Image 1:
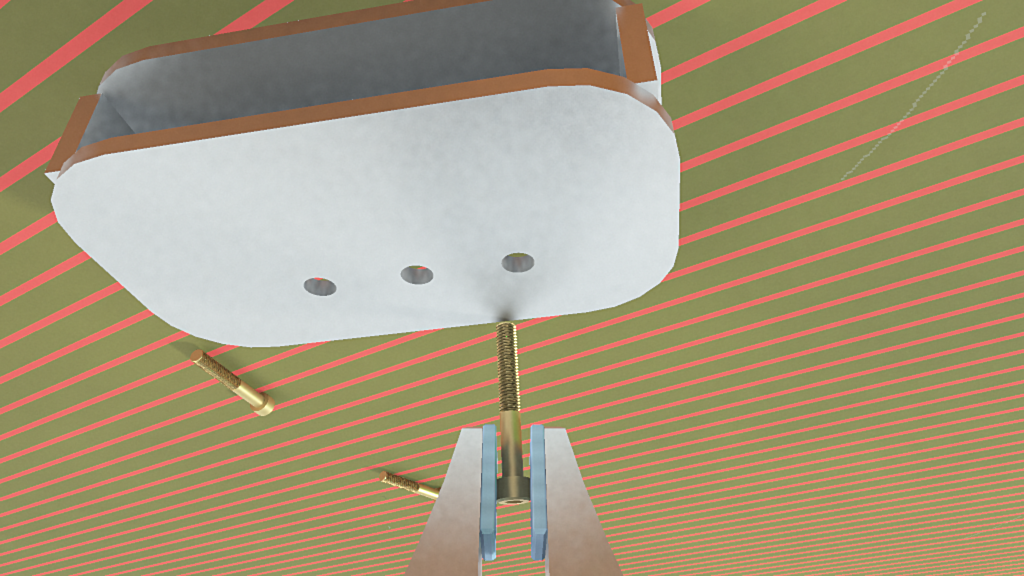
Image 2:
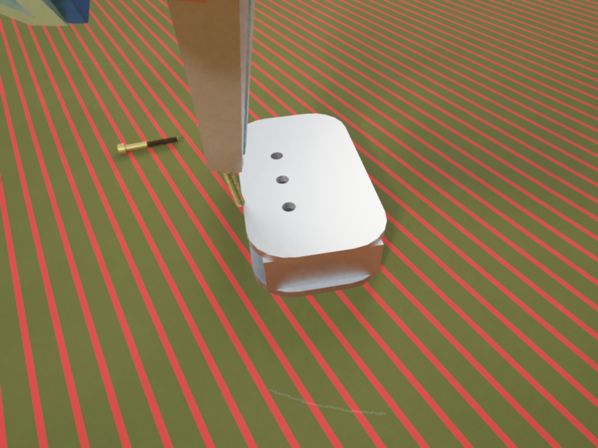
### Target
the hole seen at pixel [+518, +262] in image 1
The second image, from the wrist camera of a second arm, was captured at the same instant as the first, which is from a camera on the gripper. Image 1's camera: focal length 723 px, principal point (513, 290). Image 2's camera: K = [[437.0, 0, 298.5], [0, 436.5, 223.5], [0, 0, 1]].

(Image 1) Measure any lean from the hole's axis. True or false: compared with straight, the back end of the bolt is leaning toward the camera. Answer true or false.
false
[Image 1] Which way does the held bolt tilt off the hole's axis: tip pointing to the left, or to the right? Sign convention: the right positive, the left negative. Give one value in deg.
-2
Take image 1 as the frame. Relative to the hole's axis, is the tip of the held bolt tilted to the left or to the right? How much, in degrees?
Left, 2°
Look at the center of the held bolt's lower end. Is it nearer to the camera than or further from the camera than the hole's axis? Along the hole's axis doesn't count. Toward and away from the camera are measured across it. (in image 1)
Further
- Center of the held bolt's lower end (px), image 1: (505, 325)
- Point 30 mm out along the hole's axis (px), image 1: (524, 488)
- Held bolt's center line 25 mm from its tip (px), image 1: (513, 500)
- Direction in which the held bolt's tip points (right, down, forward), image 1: [-0.05, -0.91, 0.42]
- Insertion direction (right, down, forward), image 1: [-0.02, -0.83, 0.56]
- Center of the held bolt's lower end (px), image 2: (240, 203)
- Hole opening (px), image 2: (288, 206)
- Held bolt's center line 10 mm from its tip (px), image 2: (230, 179)
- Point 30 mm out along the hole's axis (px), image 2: (283, 121)
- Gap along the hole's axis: 0.4 mm
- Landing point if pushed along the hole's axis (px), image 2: (240, 204)
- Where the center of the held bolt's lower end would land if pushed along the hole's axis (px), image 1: (505, 323)
